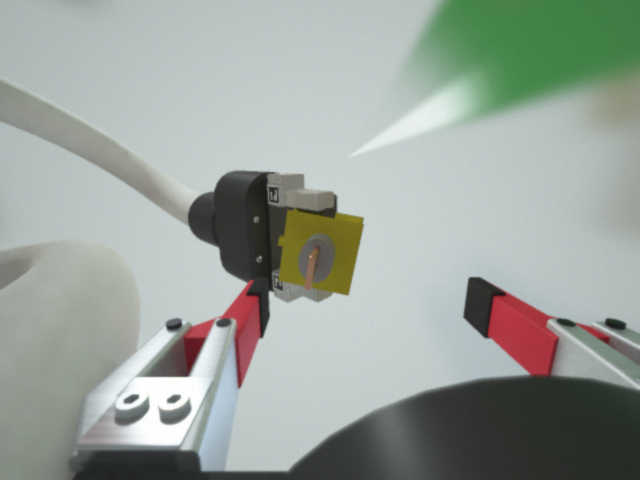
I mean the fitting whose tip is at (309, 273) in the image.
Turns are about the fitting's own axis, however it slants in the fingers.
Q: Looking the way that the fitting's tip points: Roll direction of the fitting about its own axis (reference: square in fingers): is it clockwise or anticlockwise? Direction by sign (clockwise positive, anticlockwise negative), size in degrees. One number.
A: -9

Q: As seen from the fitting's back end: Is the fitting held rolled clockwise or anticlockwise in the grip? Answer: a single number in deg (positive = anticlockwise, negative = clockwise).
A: 9
